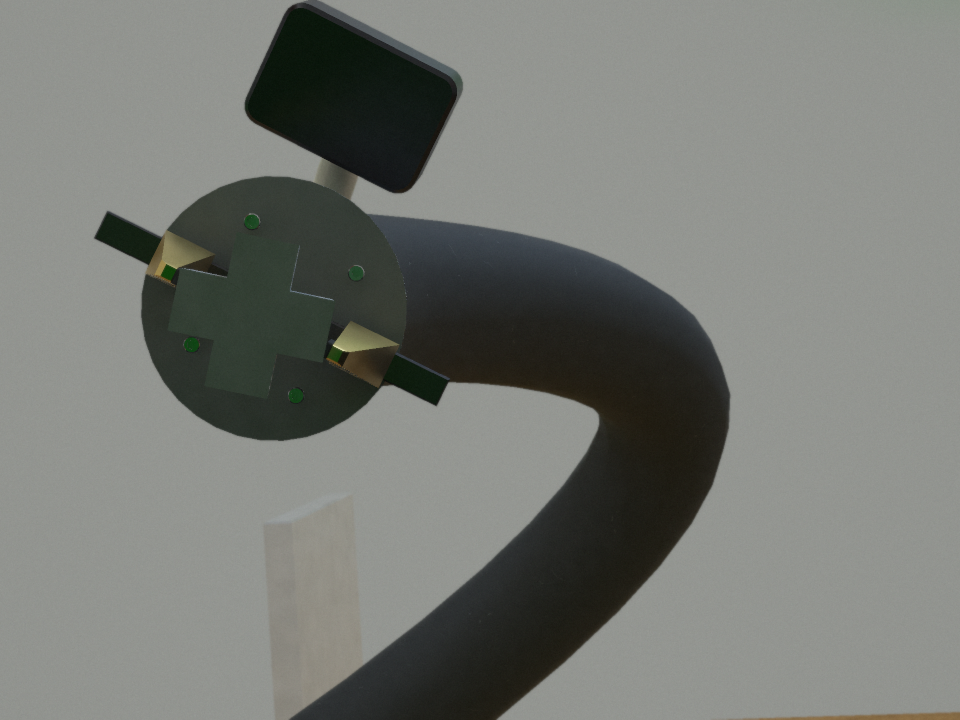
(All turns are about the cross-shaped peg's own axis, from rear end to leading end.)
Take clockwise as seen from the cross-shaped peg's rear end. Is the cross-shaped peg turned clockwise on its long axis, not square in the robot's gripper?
Yes

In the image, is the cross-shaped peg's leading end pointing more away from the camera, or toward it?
Toward

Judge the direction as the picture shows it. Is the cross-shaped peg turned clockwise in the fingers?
No

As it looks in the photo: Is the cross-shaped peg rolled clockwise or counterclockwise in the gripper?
Counterclockwise
